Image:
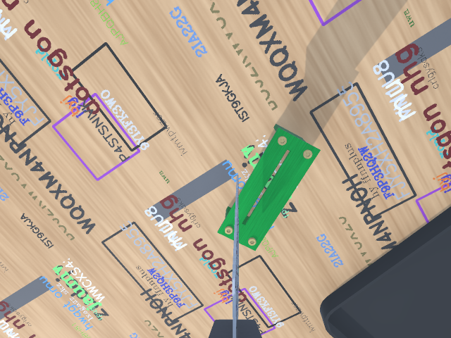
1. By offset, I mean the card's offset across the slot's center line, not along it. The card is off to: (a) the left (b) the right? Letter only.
a
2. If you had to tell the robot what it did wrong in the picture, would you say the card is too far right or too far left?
I'd say it's too far left.
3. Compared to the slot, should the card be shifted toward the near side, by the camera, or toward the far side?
Toward the near side, 9.8 mm.
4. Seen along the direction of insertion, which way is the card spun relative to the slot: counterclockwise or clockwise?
It's spun counterclockwise.
